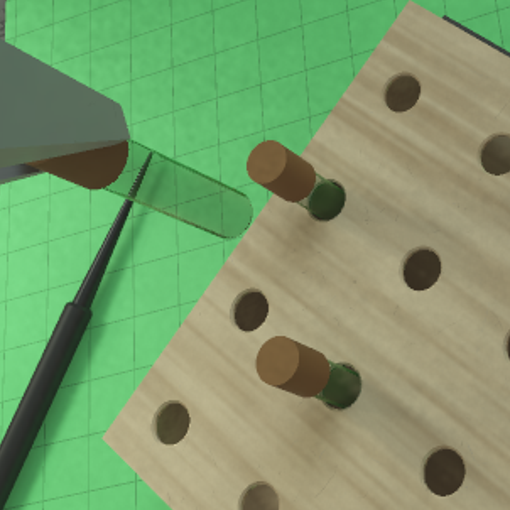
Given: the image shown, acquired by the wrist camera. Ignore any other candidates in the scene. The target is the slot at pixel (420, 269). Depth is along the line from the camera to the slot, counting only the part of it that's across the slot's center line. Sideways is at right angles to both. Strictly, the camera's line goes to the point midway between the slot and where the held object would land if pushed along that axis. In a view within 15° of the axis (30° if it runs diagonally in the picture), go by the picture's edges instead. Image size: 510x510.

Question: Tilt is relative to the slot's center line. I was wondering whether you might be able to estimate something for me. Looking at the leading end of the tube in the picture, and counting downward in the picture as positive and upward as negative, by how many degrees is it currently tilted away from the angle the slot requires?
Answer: -3°

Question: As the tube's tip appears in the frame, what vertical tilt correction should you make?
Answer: Tip tilted down

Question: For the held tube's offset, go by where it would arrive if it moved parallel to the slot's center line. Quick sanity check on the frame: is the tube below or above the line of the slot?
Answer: Below

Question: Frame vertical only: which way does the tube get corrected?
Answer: Toward the top

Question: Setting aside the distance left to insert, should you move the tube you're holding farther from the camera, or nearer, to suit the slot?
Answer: Farther

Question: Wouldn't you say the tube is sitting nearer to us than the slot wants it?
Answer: Yes

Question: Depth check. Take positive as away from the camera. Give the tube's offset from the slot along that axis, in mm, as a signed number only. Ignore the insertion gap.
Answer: -9
